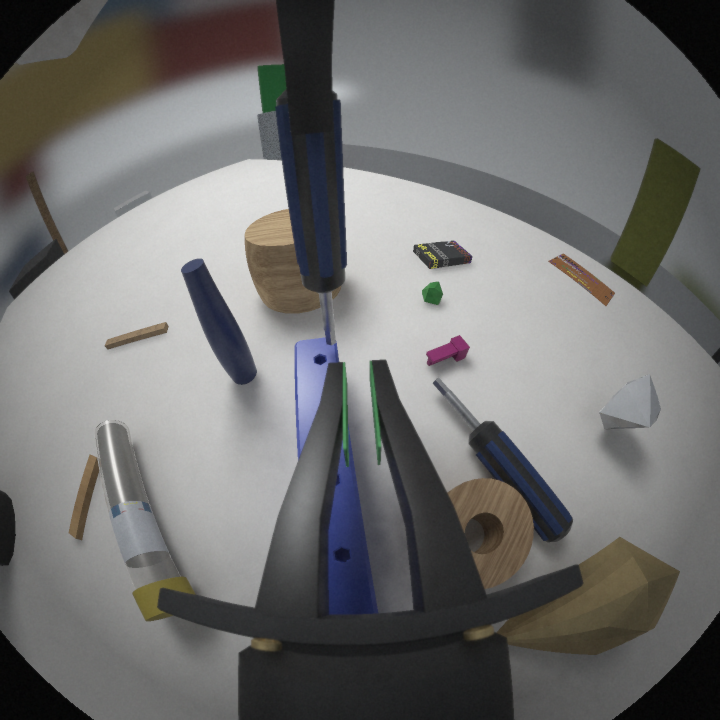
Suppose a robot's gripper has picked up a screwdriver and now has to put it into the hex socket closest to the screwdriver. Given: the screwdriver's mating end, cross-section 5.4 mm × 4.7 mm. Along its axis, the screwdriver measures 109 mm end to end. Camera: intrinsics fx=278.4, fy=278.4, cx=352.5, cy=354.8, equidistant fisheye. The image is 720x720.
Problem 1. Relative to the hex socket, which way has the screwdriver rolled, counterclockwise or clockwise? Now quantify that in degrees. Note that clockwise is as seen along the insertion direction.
Unclear from this view: somewhere between 9 degrees clockwise and 19 degrees counterclockwise. A closer look or another angle would help.
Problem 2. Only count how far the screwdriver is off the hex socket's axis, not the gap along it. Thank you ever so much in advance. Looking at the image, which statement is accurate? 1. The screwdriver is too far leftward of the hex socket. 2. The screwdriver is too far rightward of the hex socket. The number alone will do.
2
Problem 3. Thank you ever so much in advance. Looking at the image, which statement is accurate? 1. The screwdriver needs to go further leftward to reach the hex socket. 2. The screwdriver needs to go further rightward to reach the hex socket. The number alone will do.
1
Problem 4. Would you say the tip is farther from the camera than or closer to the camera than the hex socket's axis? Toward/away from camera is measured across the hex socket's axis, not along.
farther
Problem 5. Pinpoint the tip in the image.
(331, 341)
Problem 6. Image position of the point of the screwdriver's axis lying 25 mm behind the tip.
(326, 303)
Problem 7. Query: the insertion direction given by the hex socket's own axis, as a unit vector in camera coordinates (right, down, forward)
[0.02, 0.63, 0.78]
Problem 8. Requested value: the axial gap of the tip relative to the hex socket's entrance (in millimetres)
6.0
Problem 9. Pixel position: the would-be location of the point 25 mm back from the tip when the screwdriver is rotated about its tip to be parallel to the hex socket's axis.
(326, 303)
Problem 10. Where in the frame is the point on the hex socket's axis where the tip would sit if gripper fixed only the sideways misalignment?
(318, 351)
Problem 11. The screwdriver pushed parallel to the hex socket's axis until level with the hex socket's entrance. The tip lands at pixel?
(331, 349)
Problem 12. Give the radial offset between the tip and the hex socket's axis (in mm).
8.2
